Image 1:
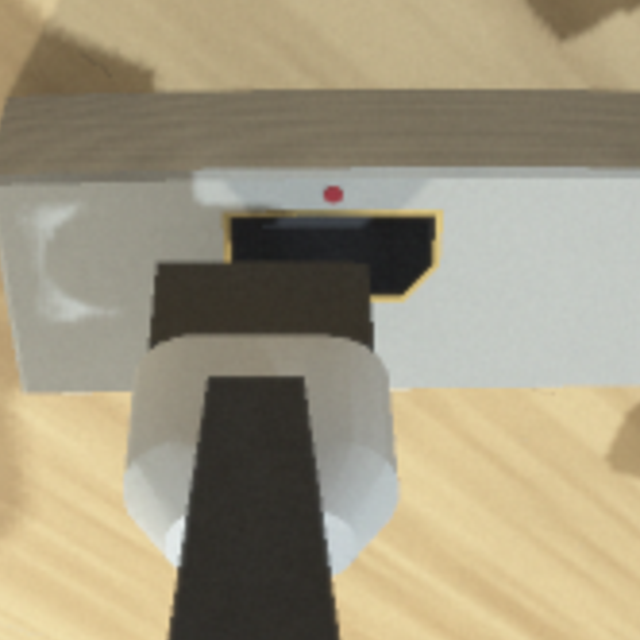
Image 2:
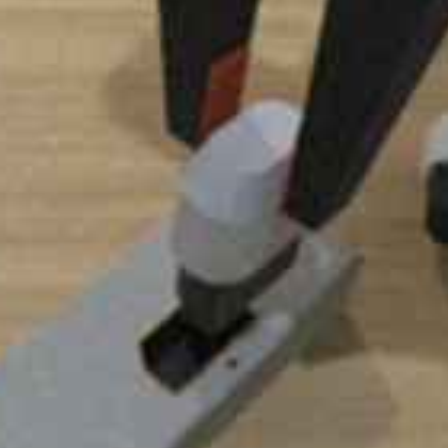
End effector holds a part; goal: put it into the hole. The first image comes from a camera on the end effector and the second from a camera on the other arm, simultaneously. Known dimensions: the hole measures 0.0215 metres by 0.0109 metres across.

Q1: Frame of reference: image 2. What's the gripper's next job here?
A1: Move the part 4 mm to the left and 6 mm nearer to the camera. Then guide it straight in.
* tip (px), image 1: (261, 301)
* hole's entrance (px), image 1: (332, 257)
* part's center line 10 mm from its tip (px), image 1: (261, 367)
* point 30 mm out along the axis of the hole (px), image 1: (343, 461)
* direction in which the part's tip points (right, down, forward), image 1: [0.00, -0.68, 0.74]
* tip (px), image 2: (229, 282)
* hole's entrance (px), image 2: (193, 334)
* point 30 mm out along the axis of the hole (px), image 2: (215, 212)
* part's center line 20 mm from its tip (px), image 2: (247, 198)
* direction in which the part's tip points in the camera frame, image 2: [-0.08, 0.48, 0.87]
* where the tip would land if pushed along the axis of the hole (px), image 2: (223, 310)
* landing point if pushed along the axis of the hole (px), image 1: (261, 255)
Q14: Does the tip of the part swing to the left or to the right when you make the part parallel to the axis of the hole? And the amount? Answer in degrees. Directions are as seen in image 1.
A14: 0°
